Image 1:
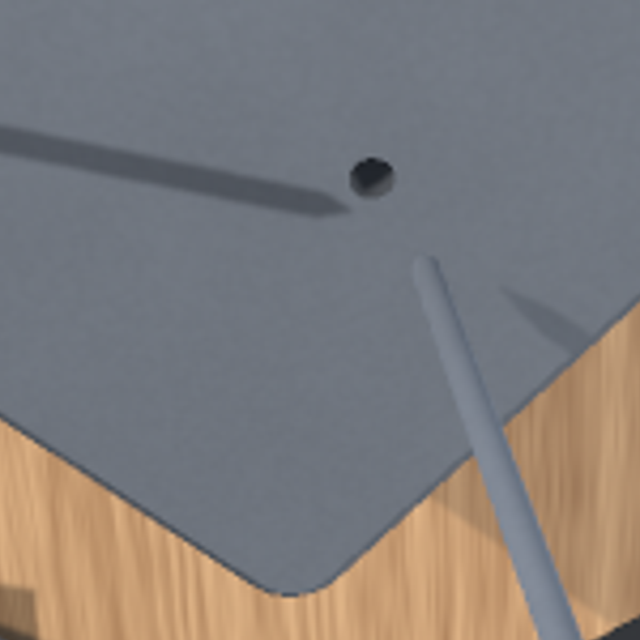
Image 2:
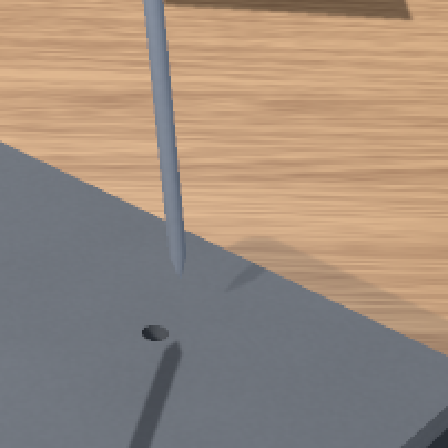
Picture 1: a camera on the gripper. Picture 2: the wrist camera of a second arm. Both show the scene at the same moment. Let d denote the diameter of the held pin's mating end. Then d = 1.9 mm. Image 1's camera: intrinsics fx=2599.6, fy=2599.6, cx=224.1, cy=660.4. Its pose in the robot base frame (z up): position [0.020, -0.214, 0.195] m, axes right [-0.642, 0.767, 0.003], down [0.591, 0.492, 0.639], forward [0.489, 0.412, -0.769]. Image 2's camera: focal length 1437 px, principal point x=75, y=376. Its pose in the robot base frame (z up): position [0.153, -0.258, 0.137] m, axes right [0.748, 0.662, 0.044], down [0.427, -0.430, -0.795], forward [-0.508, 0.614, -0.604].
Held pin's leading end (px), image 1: x=420, y=254
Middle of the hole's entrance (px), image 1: x=371, y=178
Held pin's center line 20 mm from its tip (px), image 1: x=467, y=381
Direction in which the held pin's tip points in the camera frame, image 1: [-0.07, -0.50, 0.86]
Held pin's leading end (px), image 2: x=180, y=277
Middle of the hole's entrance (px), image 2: x=155, y=333
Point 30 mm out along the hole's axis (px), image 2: x=179, y=80
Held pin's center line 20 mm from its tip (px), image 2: x=163, y=106
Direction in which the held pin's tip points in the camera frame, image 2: [0.12, 0.83, 0.54]
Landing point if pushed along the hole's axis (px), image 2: x=175, y=319
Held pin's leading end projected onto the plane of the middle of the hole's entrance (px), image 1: x=415, y=210
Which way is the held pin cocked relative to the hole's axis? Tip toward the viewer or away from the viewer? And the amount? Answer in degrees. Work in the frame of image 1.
9° away
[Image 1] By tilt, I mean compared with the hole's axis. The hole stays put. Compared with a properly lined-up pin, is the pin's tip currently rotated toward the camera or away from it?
The tip is rotated 9° away from the camera.
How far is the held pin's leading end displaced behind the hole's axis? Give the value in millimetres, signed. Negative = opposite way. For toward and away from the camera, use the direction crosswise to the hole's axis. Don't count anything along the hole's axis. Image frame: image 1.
2.7
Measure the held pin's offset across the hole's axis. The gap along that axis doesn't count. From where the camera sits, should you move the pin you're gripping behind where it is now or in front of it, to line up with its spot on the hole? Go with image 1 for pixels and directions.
In front
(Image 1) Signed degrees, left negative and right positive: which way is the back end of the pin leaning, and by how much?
+5°
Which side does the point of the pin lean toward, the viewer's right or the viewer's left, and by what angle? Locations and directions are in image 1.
The viewer's left, 5°
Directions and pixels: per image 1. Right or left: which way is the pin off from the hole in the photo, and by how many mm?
Right, 2.6 mm
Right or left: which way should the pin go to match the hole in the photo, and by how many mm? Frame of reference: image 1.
Left, 2.6 mm
